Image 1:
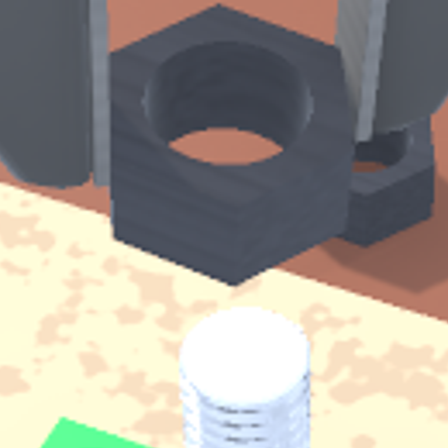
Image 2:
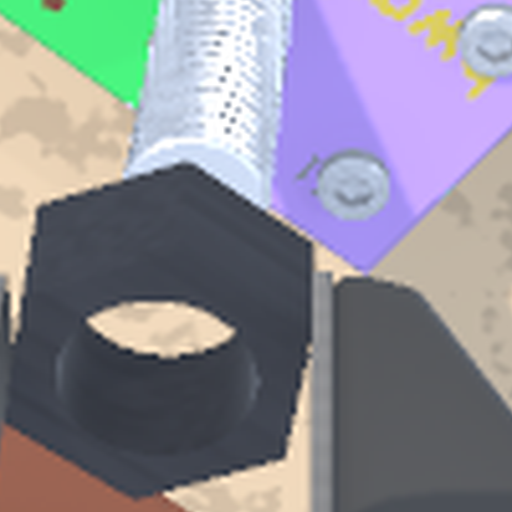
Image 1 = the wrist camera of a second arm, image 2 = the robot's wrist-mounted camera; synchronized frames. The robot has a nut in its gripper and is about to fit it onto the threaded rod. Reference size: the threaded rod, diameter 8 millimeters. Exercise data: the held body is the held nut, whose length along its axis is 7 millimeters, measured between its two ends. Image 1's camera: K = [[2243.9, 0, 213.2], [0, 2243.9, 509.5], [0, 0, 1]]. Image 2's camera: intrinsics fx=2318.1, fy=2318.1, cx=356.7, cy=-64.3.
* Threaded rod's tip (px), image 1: [244, 352]
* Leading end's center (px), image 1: [224, 188]
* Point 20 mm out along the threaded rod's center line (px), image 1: [235, 91]
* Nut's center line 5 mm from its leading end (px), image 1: [226, 125]
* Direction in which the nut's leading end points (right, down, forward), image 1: [-0.02, 0.56, 0.83]
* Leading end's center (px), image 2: [165, 281]
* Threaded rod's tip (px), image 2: [193, 203]
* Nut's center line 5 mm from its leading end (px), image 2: [159, 353]
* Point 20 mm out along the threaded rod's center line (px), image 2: [152, 447]
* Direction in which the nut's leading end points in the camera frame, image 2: [-0.01, -0.51, 0.86]
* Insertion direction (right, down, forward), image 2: [0.03, -0.43, 0.90]
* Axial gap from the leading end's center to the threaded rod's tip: 11.0 mm
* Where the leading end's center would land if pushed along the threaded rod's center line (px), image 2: [187, 161]
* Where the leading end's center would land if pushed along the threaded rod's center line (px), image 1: [229, 323]
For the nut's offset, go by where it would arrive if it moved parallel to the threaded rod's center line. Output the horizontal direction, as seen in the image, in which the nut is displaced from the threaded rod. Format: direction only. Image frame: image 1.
left
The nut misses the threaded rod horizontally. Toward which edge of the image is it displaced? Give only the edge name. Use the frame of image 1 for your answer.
left
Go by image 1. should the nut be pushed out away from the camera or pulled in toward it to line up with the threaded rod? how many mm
pulled in toward the camera, 2.4 mm
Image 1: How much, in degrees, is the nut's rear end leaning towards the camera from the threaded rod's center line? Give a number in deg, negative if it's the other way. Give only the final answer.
5
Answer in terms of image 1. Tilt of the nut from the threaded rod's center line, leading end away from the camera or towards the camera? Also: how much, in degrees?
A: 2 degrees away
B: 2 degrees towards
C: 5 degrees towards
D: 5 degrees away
D
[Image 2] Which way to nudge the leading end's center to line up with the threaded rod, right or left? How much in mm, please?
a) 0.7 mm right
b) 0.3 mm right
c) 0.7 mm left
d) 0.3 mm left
a
